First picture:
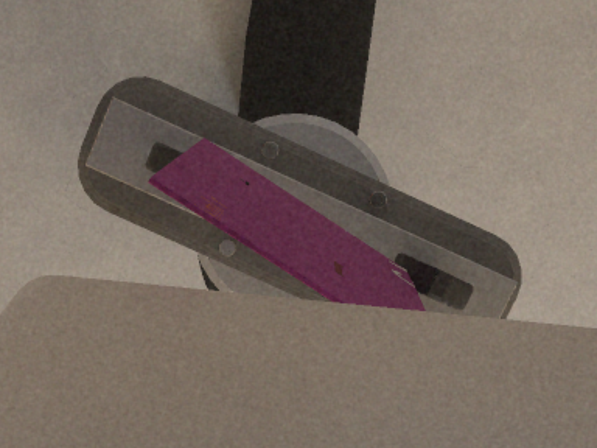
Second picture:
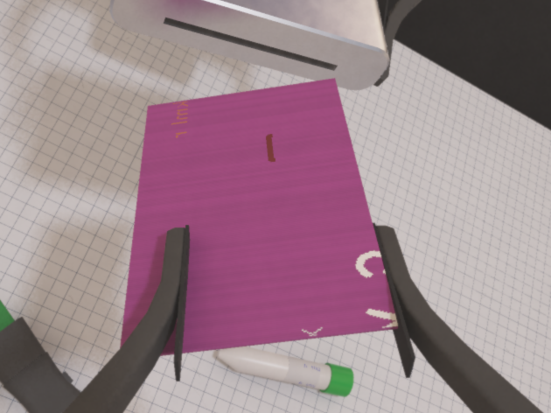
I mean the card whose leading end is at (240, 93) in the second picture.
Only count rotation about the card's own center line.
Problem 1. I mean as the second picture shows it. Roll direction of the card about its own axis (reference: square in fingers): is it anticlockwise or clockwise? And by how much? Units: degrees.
Anticlockwise, 8 deg
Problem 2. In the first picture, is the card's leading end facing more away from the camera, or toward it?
Toward
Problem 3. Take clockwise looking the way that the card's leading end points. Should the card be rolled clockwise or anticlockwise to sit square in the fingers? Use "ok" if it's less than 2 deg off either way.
Clockwise
